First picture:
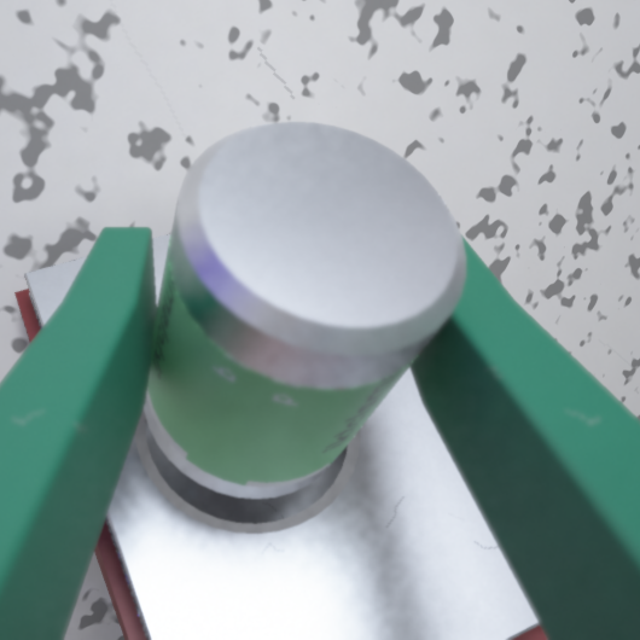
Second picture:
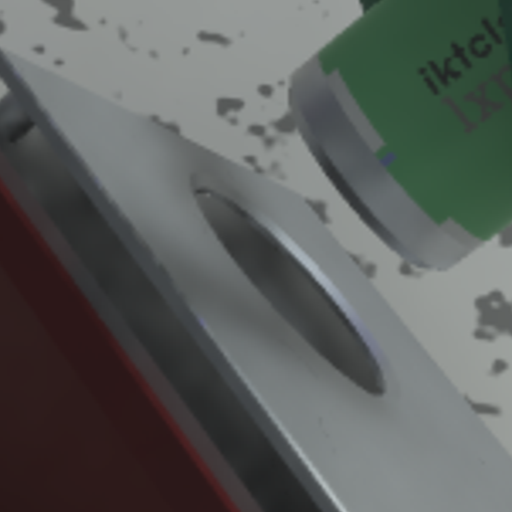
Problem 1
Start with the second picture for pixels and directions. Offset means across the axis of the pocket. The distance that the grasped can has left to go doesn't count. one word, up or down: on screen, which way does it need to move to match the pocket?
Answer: down
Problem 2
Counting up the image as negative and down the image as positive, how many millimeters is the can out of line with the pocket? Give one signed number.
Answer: -4.8 mm
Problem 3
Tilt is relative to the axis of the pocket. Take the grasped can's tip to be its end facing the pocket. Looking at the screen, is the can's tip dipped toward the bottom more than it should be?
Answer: No
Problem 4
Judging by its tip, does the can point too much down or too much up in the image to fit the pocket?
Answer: up
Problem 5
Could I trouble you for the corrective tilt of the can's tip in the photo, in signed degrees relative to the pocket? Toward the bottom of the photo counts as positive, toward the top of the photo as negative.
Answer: +4.3°
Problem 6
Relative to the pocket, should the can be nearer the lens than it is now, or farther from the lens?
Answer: Farther
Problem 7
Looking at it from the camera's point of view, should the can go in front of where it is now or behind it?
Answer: behind
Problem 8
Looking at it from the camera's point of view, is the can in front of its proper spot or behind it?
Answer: front
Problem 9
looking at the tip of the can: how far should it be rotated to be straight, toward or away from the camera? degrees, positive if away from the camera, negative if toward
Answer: -4.1°
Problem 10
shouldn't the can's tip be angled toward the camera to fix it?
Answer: yes
